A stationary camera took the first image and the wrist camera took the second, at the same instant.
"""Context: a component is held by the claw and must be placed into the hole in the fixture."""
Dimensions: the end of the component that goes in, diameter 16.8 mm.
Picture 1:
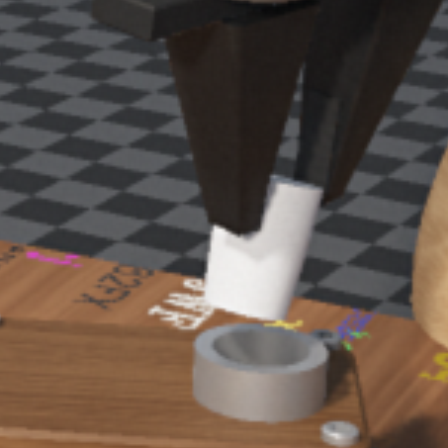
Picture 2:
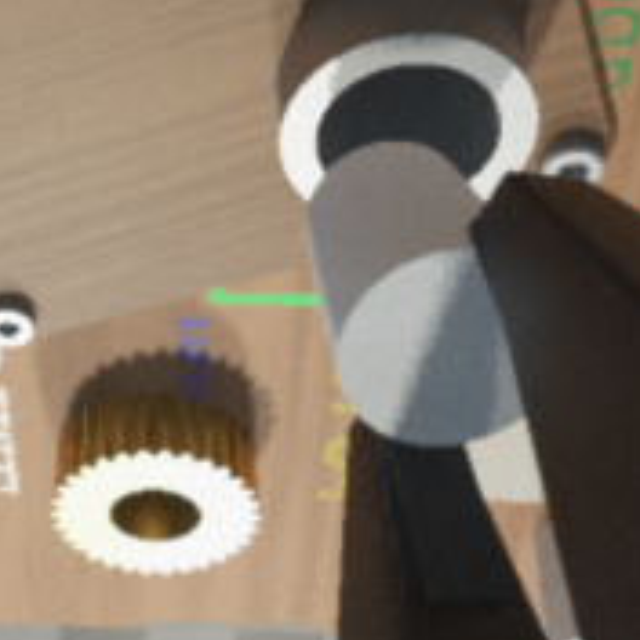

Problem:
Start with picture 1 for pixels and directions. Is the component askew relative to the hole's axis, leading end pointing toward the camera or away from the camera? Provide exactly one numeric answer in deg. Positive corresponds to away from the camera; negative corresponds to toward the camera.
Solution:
-14.2
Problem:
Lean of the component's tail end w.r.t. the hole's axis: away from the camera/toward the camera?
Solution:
Away
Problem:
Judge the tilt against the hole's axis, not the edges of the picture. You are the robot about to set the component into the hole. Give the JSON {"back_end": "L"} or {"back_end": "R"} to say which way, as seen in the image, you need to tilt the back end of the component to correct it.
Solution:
{"back_end": "L"}
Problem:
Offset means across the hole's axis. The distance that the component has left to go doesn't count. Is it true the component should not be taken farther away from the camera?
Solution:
No
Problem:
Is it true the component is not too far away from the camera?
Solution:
Yes
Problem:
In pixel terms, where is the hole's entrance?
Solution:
(261, 348)
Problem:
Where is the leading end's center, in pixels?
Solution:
(244, 309)
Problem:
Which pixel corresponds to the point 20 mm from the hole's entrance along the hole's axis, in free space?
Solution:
(266, 241)
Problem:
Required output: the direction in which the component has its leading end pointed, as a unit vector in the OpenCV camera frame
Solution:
[-0.22, 0.97, -0.02]
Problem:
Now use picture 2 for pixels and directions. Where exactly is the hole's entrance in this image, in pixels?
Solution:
(407, 137)
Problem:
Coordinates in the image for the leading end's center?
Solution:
(385, 215)
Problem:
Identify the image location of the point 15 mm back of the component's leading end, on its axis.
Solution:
(425, 294)
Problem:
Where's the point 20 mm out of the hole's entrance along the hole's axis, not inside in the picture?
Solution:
(434, 288)
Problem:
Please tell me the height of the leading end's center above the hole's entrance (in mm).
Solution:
7.7 mm
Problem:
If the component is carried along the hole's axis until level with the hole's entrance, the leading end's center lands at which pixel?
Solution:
(377, 160)
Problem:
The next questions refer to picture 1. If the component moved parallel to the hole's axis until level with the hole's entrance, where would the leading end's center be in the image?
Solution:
(242, 350)
